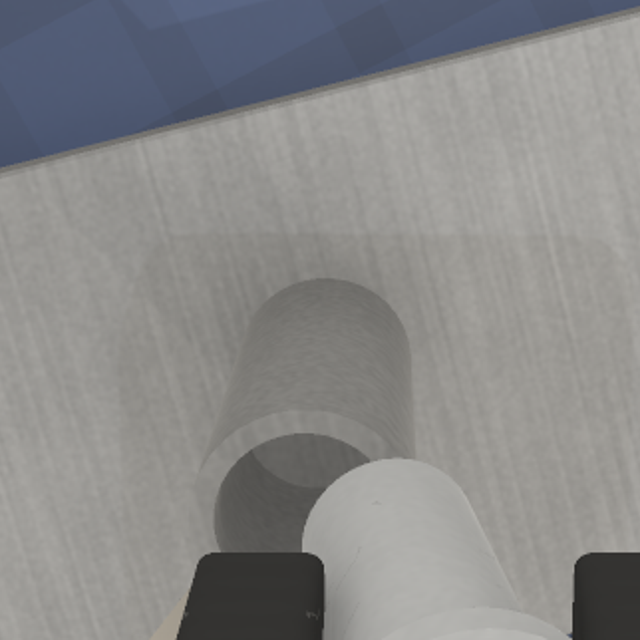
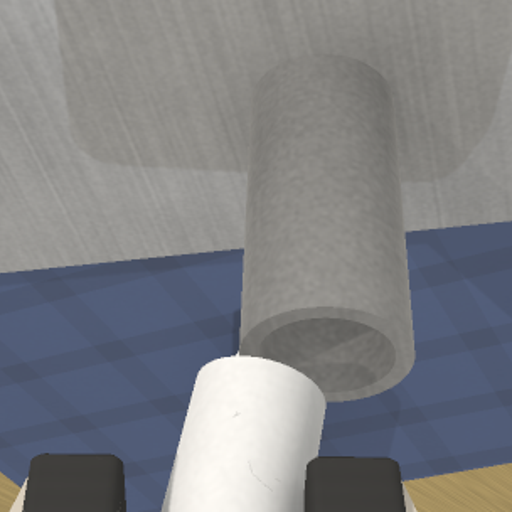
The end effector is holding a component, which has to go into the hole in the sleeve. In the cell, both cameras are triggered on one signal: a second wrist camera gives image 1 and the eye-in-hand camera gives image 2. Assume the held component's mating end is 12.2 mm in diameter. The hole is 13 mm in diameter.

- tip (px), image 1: (389, 541)
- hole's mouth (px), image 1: (304, 519)
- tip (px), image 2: (260, 394)
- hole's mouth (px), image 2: (326, 356)
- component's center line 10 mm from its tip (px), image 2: (238, 497)
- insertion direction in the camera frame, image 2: [0.05, -0.69, 0.73]
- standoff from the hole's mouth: 4.1 mm
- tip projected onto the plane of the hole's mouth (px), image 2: (261, 354)
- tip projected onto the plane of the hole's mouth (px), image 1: (389, 514)

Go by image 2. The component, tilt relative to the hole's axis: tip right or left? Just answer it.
right

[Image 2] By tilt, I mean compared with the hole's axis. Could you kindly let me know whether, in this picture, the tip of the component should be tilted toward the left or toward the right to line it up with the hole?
The tip should be tilted toward the left.

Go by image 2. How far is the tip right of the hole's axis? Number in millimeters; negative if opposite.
-6.1

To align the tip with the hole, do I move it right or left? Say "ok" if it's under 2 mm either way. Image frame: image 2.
right
